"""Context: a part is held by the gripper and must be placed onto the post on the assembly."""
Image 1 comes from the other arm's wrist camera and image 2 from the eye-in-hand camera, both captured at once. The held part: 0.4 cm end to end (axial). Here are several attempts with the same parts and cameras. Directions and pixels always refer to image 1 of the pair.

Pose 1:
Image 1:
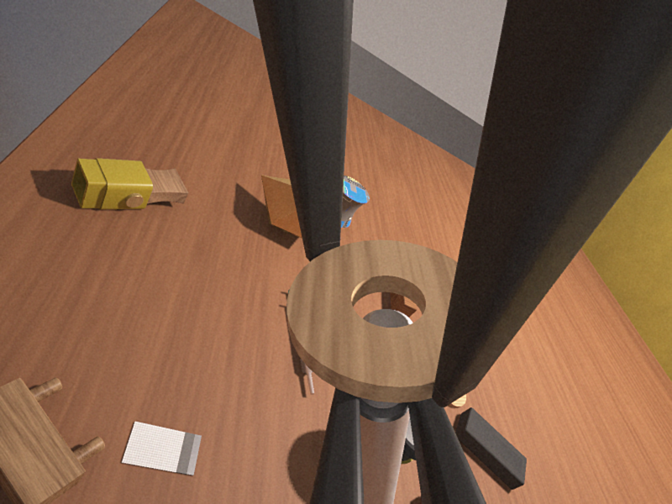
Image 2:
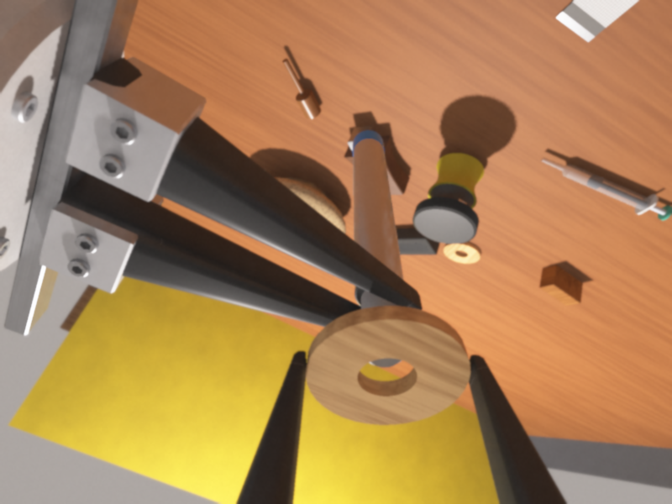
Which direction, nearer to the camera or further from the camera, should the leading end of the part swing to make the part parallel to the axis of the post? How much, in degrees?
0 degrees
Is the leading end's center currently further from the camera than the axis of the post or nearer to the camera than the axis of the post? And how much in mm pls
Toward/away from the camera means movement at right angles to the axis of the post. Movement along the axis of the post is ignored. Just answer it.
Nearer, 0.2 mm
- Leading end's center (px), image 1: (386, 316)

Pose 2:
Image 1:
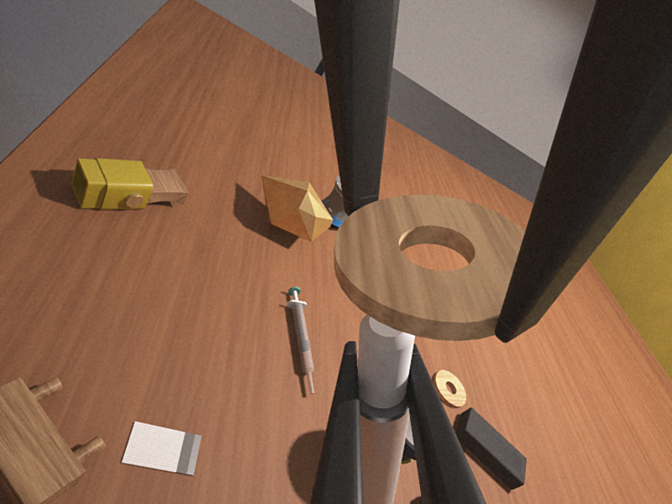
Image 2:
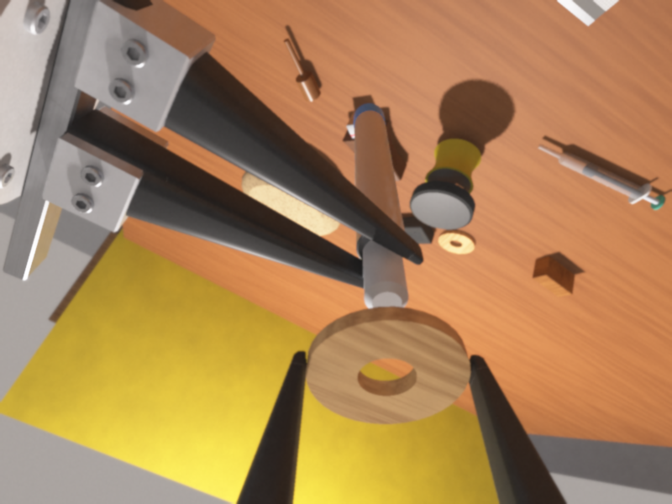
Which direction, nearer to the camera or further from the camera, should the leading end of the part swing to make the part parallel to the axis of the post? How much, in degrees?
0 degrees
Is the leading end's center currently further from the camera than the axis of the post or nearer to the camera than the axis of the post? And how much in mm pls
Further, 6.7 mm
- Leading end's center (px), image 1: (433, 265)

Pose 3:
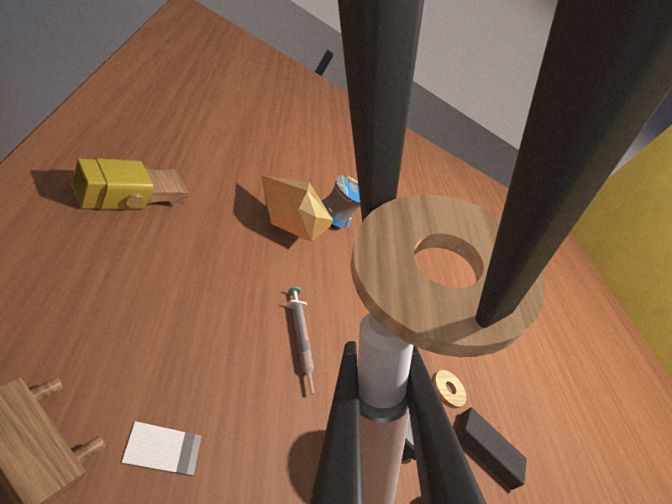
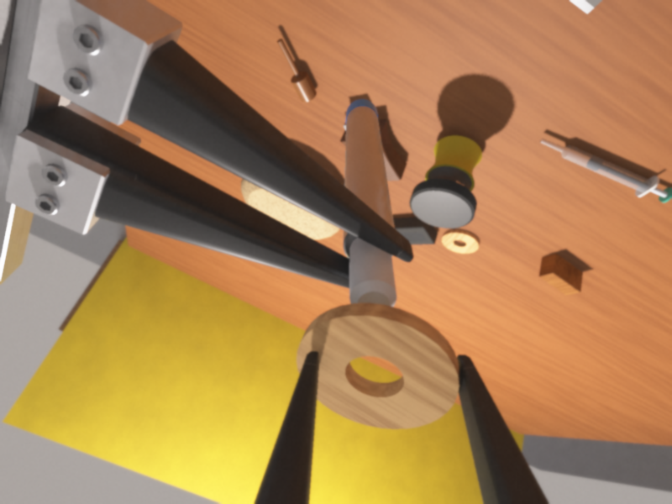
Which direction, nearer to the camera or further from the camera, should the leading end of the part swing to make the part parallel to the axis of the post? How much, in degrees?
Nearer, 10 degrees
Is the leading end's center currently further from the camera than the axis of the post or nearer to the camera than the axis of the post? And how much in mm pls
Further, 11.1 mm
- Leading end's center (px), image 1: (442, 273)

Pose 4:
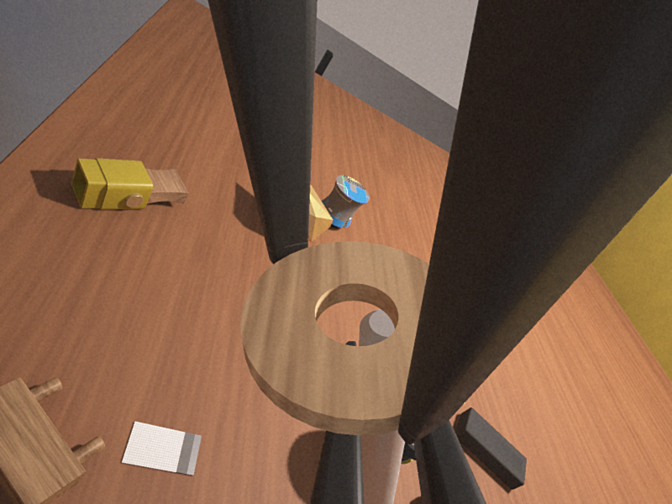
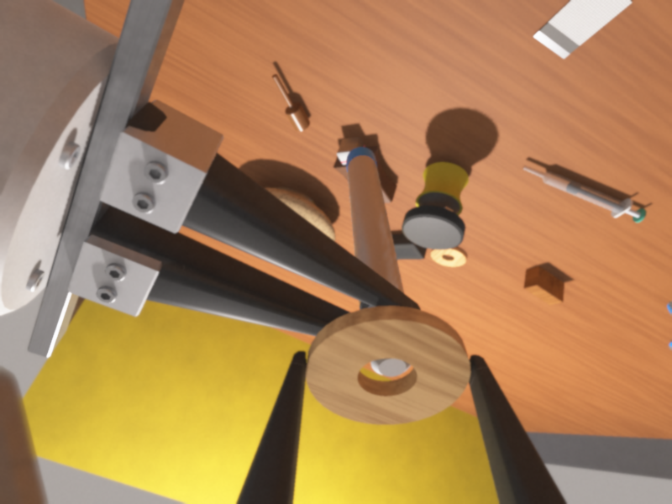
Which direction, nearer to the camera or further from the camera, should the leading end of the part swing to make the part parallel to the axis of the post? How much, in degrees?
Nearer, 2 degrees
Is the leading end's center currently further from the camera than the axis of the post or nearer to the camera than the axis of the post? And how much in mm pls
Nearer, 8.5 mm
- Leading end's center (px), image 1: (355, 330)

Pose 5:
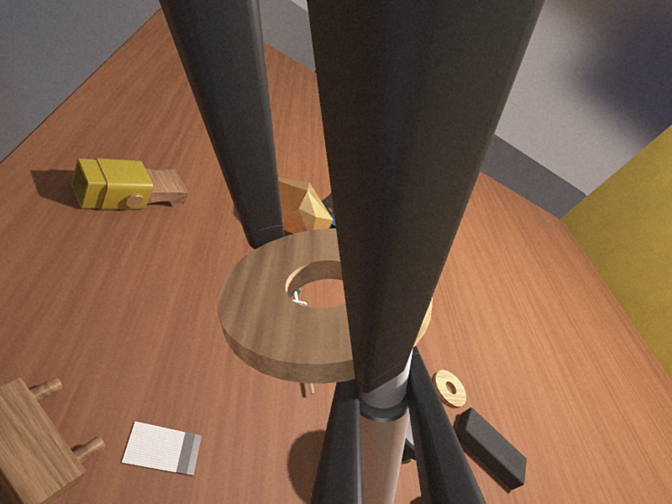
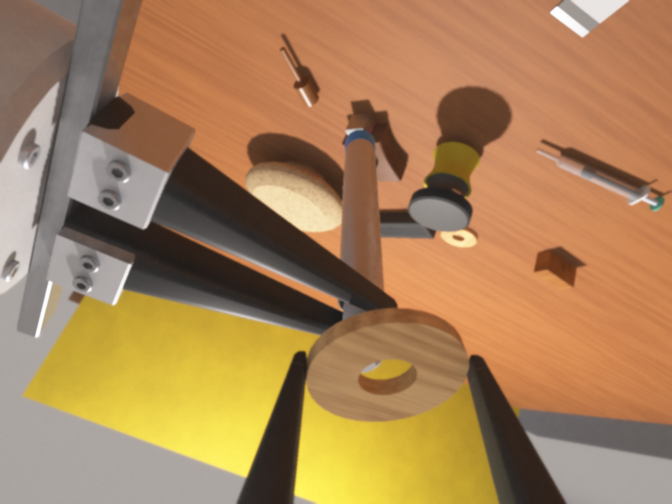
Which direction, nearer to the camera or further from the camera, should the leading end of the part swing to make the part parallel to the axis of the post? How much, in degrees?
Further, 4 degrees
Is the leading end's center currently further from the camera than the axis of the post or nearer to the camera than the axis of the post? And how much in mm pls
Nearer, 2.2 mm
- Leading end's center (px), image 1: (326, 301)
